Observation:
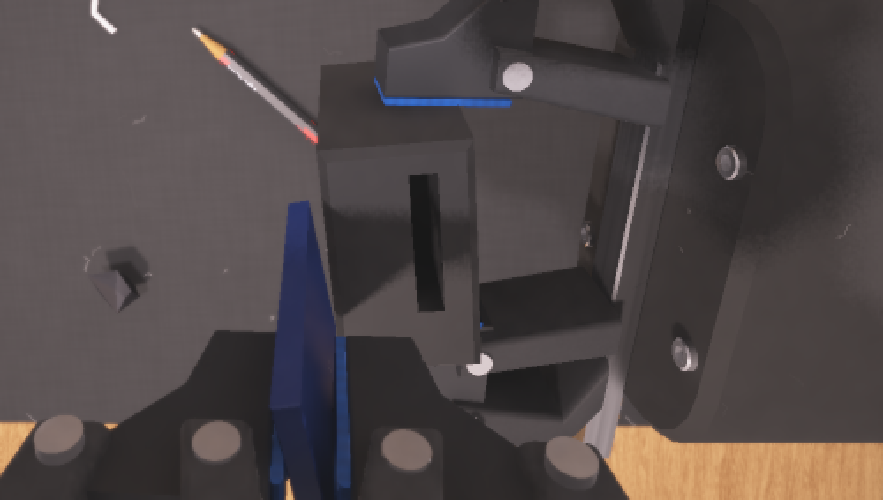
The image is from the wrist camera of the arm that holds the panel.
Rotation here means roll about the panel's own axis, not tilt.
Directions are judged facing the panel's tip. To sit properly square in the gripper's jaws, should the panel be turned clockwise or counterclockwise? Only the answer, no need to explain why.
Counterclockwise
